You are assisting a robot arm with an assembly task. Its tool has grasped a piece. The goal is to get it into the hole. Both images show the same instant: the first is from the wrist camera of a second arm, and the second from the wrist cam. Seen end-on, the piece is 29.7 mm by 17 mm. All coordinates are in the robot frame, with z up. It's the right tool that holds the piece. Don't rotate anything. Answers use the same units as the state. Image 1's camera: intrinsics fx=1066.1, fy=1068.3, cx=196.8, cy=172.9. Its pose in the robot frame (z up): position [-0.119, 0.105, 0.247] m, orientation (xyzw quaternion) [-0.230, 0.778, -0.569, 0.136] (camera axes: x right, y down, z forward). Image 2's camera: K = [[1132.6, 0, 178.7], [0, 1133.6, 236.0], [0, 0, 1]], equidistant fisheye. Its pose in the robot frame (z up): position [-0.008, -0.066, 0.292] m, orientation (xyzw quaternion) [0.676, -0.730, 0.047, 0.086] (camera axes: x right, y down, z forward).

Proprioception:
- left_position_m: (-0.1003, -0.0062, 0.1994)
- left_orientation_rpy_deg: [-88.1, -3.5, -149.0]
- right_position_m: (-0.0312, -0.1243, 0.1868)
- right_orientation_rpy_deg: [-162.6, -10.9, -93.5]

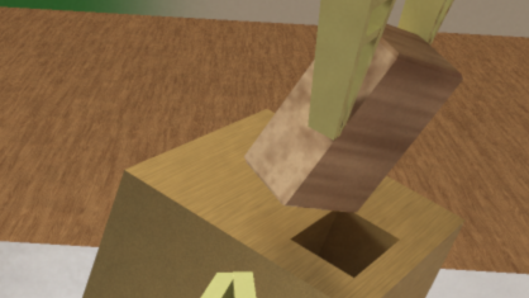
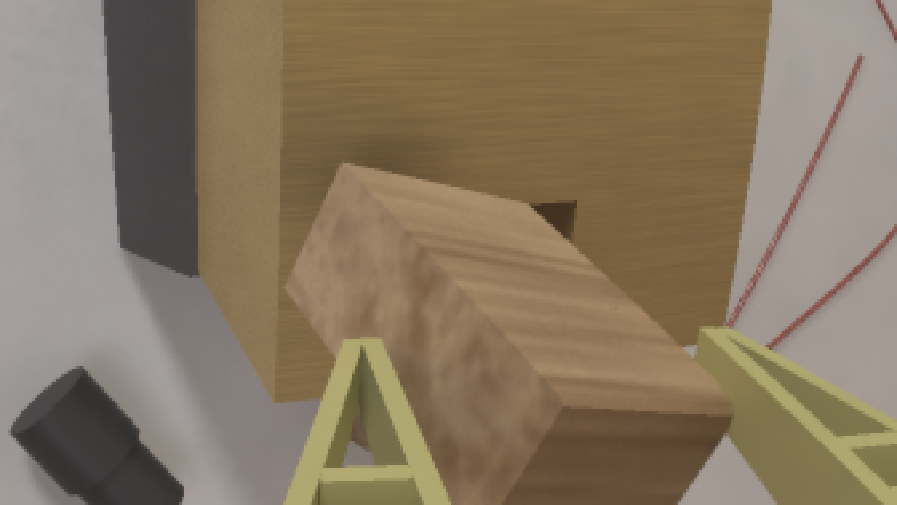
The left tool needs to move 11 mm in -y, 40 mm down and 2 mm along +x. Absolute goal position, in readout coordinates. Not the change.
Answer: (-0.0983, -0.0172, 0.1594)
